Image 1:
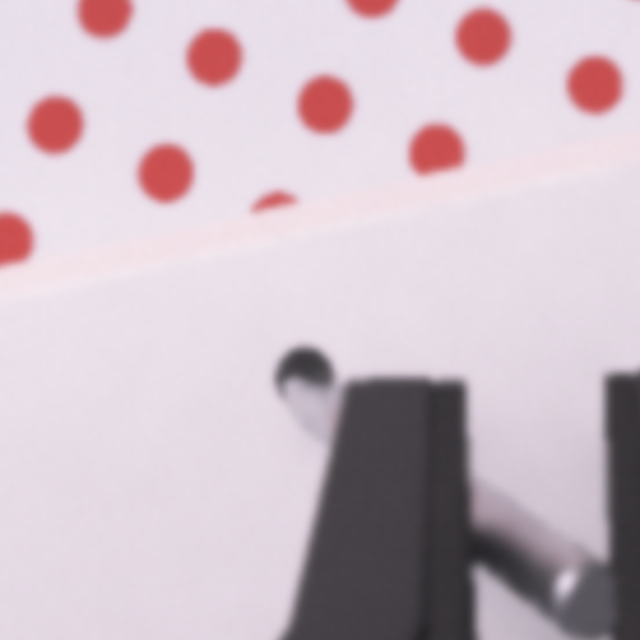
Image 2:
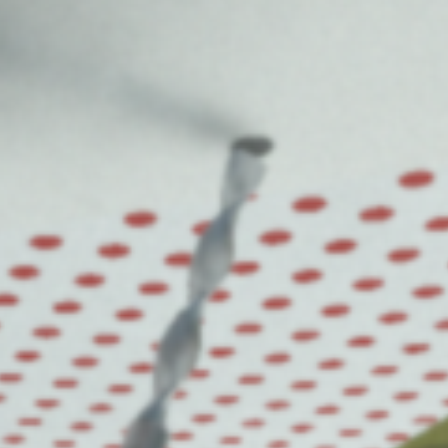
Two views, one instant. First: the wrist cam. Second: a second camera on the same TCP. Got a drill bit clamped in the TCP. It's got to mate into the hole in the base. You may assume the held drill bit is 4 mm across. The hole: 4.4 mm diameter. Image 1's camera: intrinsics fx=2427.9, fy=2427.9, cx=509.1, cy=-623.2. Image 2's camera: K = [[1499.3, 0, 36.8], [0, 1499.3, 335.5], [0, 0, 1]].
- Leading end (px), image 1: (307, 396)
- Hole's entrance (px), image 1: (304, 377)
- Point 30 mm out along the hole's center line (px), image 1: (254, 495)
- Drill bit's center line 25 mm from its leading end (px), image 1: (422, 479)
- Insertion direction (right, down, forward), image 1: [0.02, 0.17, 0.98]
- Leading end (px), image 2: (249, 158)
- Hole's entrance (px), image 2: (252, 147)
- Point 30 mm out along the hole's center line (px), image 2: (277, 440)
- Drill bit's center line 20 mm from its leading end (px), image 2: (182, 341)
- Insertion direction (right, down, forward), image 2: [-0.02, -0.92, 0.39]
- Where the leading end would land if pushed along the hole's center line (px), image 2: (248, 143)
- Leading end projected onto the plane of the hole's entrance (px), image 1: (310, 390)
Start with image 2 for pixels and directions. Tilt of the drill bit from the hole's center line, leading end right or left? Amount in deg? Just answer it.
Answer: 22° right
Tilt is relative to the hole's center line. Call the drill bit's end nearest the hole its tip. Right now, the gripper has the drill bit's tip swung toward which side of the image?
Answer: Right
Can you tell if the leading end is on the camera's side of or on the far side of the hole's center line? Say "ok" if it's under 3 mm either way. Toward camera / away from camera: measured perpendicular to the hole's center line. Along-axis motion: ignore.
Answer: ok
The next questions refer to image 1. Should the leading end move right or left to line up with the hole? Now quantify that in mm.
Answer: 0 mm
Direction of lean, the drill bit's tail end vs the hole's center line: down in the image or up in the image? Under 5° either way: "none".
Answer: none
